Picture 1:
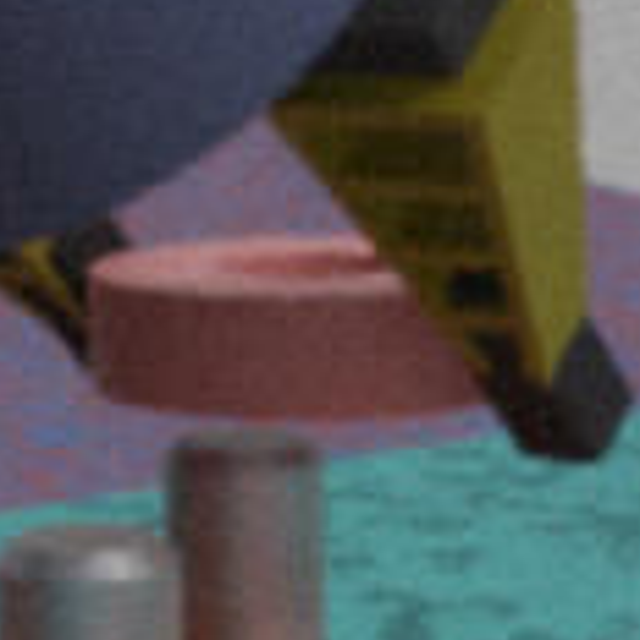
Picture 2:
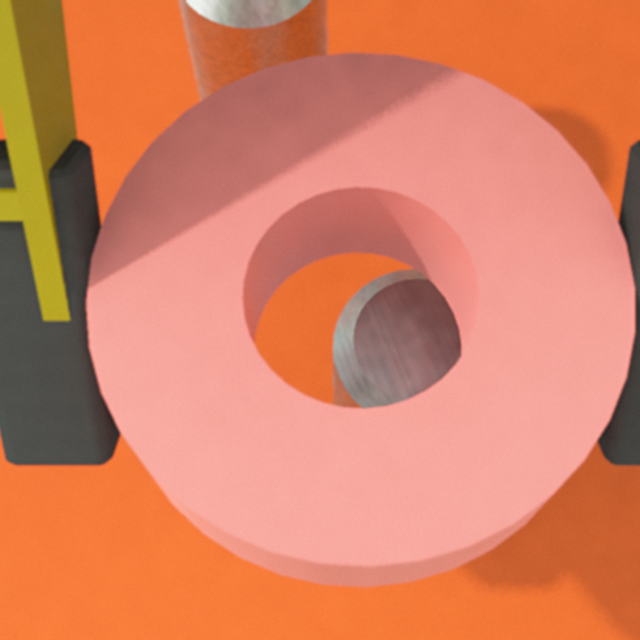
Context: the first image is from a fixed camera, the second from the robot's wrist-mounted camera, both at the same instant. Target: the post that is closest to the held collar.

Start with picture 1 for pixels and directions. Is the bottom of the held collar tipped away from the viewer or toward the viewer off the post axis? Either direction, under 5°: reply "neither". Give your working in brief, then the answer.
If it were straight, the held collar would be seen about 80° from end-on
It's seen about 80° from end-on
Its top leans 80 - 80 = 0°
Final answer: neither
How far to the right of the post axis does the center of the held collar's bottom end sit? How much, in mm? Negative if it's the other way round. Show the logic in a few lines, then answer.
Bottom at (309, 382), post at (243, 438)
Gap along the axis ≈ 6.0 mm
Pushed straight on, it lands at (309, 440)
Its miss has a component of 66.5 px to the right
Scale that way ≈ 9.78 px/mm
Offset = 66.5 / 9.78 = 6.8 mm
Final answer: 6.8
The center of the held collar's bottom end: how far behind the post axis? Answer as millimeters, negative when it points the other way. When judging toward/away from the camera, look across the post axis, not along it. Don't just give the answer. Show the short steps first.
Picture 1: bottom at (309, 382), post at (243, 438)
Picture 2: bottom at (358, 348), post at (418, 339)
Let g be the gap along the axis, d the offset away from picture 1's camera, and s the offset to the right in picture 1
s ≈ 6.8 mm
In picture 1 it looks 5.7 mm out along the axis: 0.98 g + 0.19 d = 5.7
In picture 2 it looks -5.3 mm across the axis (right is positive): 0.77 d - 0.64 s = -5.3
Solving: g = 6.1 mm, d = -1.2 mm
Final answer: -1.2
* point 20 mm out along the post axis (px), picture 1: (240, 246)
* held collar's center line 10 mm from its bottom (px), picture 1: (308, 286)
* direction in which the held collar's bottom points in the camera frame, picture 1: [0.02, 0.98, 0.20]
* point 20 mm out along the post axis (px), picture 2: (437, 248)
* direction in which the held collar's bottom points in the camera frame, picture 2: [0.00, 0.21, 0.98]
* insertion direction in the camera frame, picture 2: [0.00, 0.21, 0.98]
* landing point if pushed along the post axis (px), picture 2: (356, 370)
